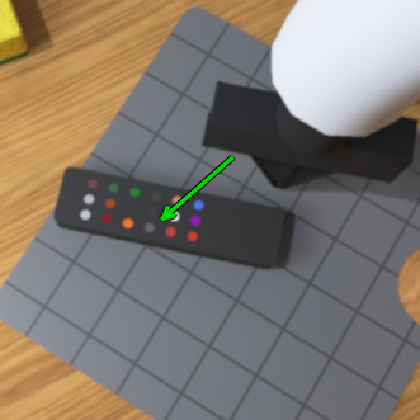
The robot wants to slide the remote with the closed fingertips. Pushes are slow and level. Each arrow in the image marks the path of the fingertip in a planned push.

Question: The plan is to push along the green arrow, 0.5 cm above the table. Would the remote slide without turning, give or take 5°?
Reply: Yes
